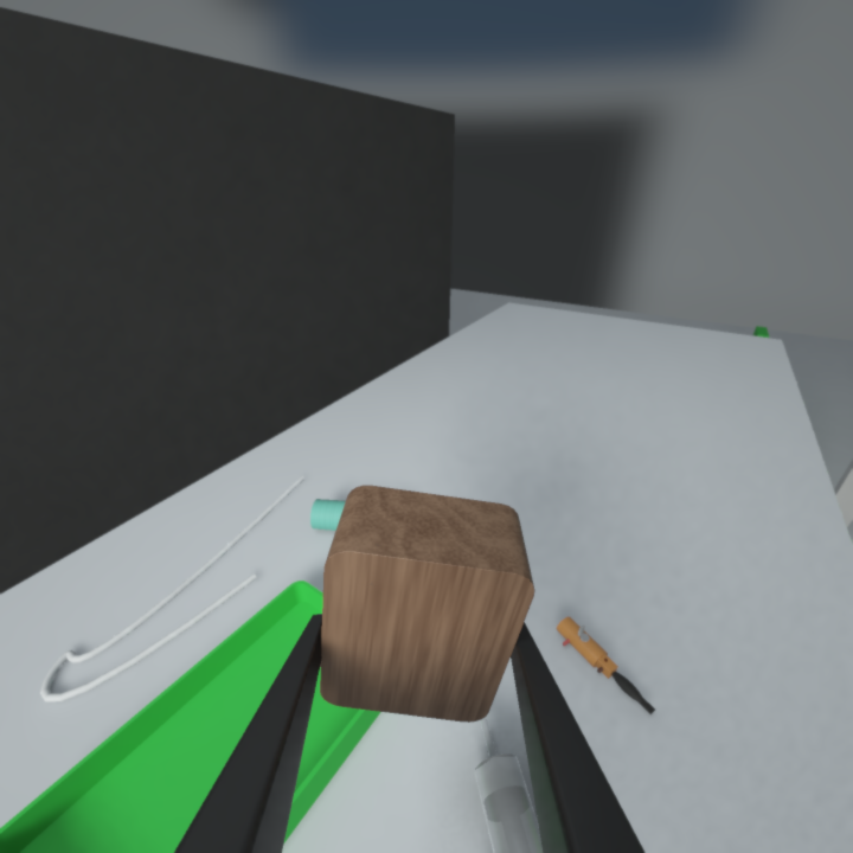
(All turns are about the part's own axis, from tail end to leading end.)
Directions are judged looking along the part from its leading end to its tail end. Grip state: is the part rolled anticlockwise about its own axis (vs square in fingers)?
yes
